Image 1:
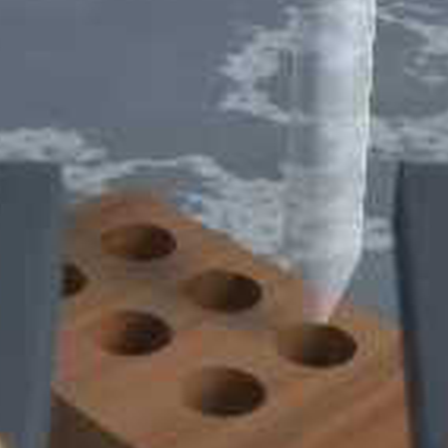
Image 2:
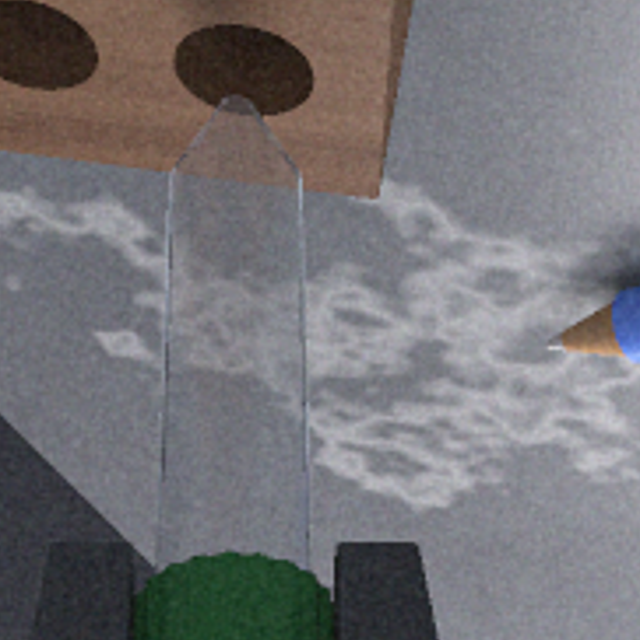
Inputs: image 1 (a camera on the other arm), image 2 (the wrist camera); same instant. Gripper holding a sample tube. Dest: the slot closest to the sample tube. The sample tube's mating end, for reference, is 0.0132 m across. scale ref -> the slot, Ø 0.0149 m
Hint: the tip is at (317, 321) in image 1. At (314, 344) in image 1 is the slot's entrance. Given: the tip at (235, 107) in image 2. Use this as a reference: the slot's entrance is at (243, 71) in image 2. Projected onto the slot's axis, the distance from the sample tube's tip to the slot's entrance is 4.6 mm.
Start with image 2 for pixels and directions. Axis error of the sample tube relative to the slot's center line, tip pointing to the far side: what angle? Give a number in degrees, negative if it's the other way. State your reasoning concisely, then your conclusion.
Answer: If it were straight, the sample tube would be seen about 54° from end-on
It's seen about 41° from end-on
Its rear end leans 54 - 41 = 13° to the near side, so its tip points to the far side
Answer: 13
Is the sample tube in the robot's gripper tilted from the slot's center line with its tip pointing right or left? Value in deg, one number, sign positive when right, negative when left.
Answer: -8
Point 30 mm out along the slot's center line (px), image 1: (332, 192)
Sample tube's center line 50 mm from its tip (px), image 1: (334, 33)
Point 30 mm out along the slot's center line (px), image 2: (189, 316)
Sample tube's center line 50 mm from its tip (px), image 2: (234, 491)
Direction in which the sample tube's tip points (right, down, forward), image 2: [0.01, -0.79, 0.61]
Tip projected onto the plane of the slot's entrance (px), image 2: (243, 71)
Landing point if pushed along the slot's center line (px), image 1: (314, 344)
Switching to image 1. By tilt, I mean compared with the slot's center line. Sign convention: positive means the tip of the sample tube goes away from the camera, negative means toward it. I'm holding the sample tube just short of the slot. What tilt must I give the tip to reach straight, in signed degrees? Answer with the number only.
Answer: 16
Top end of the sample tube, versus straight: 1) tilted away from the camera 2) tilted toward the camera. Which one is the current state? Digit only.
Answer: 1
